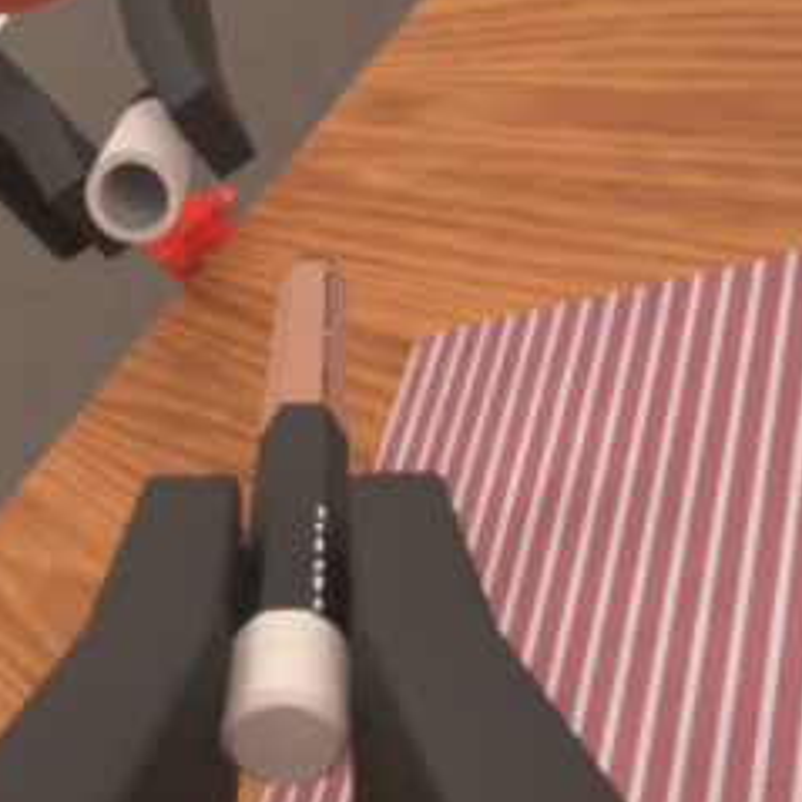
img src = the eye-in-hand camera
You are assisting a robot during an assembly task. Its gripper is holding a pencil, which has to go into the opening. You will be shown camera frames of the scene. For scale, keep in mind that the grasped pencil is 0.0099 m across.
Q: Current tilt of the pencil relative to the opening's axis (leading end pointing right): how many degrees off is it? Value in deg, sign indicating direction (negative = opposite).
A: +1.2
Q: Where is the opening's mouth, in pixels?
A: (133, 197)
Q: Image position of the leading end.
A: (315, 248)
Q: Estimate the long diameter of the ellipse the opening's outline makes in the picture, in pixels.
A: 73
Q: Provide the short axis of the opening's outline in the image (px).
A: 67
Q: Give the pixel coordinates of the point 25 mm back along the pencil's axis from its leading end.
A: (311, 305)
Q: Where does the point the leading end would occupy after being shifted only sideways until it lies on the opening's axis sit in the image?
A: (112, 245)
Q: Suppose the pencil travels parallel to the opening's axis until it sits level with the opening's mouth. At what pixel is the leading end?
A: (315, 199)
